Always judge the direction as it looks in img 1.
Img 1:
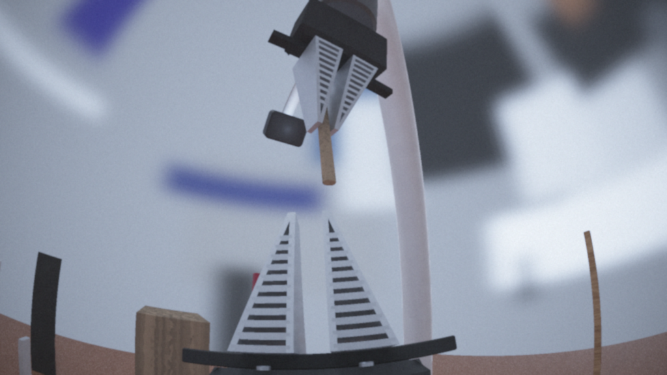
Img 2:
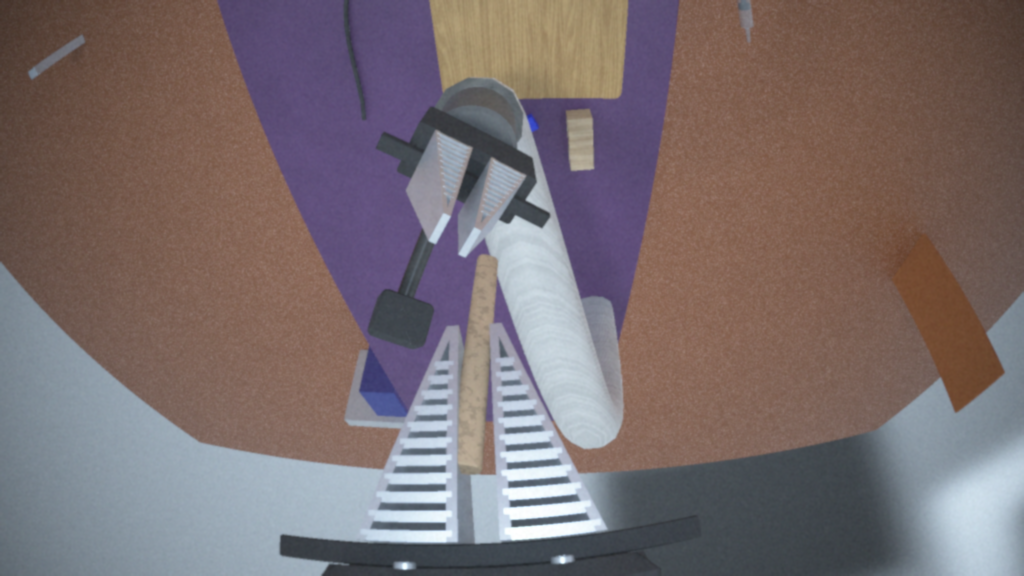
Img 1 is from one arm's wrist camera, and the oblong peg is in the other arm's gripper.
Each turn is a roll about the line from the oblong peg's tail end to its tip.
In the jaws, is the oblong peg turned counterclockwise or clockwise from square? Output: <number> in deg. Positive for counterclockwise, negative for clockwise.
17
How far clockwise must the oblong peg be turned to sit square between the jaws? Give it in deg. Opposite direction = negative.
17
